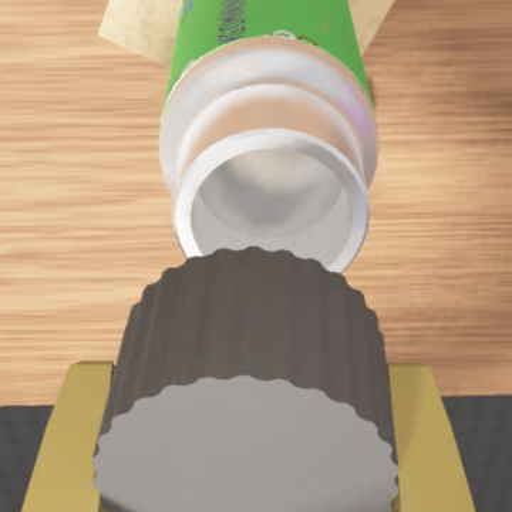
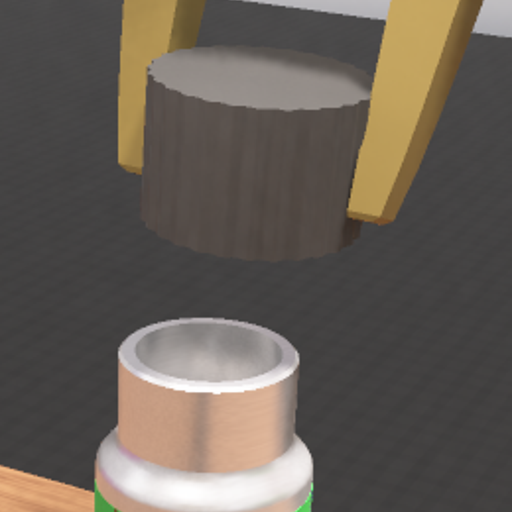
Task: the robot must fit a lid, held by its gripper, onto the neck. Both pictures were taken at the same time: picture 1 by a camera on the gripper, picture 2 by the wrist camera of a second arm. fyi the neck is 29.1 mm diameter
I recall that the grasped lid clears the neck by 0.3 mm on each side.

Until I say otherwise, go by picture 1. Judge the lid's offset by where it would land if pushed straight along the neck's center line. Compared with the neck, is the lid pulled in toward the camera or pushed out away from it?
Pushed out

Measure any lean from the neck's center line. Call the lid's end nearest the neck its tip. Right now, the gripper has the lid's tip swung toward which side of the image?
Right

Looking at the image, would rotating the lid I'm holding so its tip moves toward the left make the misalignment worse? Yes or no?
No

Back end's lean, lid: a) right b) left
b

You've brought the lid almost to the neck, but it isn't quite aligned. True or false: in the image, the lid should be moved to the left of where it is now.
False

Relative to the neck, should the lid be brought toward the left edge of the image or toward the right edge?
It should be brought toward the right edge.
